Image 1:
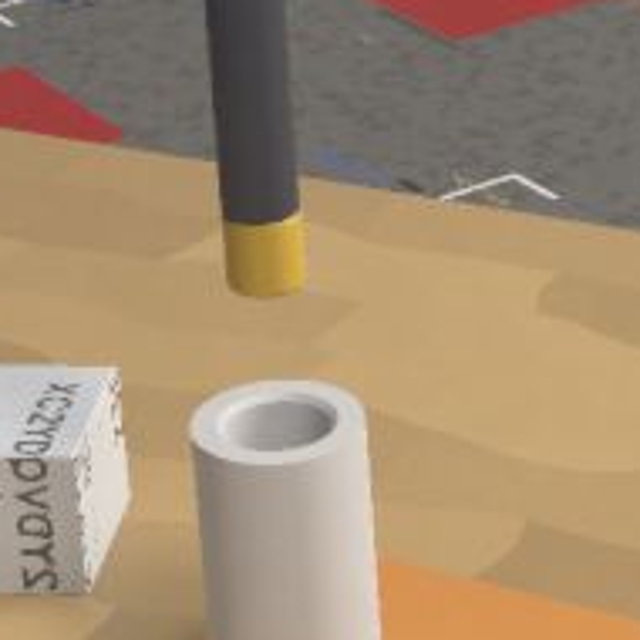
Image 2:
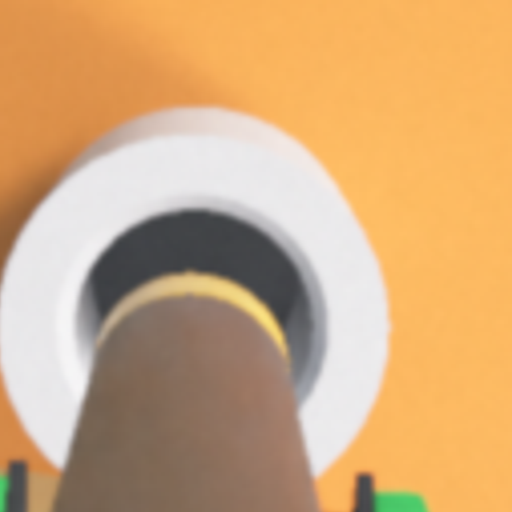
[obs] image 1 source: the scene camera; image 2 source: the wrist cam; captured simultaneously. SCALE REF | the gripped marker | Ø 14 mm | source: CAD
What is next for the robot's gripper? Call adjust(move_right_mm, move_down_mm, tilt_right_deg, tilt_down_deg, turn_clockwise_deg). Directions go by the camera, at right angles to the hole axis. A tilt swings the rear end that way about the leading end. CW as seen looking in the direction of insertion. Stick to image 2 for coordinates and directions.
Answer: adjust(0.1, 0.0, 0, 0, 0)
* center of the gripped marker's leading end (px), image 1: (266, 283)
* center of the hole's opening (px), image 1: (277, 421)
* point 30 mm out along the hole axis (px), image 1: (265, 266)
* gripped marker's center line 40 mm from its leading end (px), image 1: (250, 71)
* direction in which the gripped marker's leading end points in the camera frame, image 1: [0.07, 0.96, 0.26]
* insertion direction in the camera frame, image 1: [0.08, 0.96, 0.26]
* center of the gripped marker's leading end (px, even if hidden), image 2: (190, 369)
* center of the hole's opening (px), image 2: (193, 328)
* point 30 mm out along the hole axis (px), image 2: (191, 375)
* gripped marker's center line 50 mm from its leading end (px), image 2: (187, 474)
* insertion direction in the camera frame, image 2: [-0.03, -0.09, 1.00]
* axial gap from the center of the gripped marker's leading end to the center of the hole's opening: 2.67 cm
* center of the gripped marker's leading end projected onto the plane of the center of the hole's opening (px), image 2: (191, 328)
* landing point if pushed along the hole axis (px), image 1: (276, 420)
